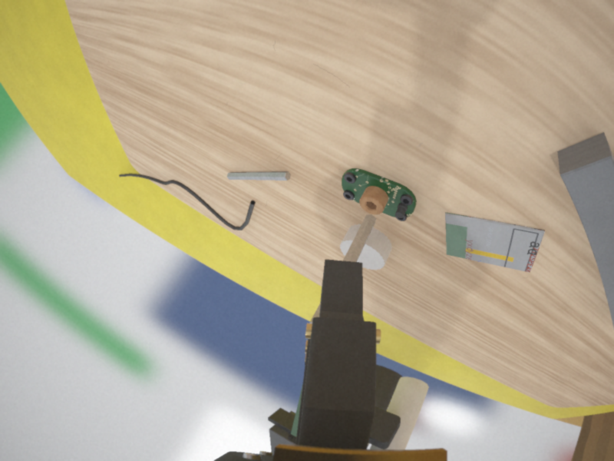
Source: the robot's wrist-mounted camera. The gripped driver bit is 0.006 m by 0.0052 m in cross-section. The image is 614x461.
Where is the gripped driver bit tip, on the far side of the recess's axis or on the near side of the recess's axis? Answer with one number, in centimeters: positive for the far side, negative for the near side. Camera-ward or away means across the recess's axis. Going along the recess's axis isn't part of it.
-0.6
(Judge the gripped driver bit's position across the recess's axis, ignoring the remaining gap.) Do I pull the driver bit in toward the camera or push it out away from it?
Push it out away from the camera, 6 mm.
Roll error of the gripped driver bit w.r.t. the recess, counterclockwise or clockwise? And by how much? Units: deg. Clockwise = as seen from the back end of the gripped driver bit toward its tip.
Hard to tell from this view: somewhere between 11.0 degrees clockwise and 23.0 degrees counterclockwise. A closer look or another angle would help.
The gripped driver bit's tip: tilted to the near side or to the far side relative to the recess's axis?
far side
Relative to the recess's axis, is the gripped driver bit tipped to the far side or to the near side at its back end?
near side
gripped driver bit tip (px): (370, 218)
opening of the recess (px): (370, 206)
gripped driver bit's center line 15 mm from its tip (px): (360, 239)
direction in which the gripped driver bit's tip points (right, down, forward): [0.45, -0.68, 0.58]
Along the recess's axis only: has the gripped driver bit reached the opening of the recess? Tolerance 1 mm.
no
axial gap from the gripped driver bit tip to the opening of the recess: 1.1 cm
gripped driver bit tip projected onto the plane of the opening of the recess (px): (378, 202)
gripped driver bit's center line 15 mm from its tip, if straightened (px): (358, 242)
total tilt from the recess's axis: 9.7 degrees
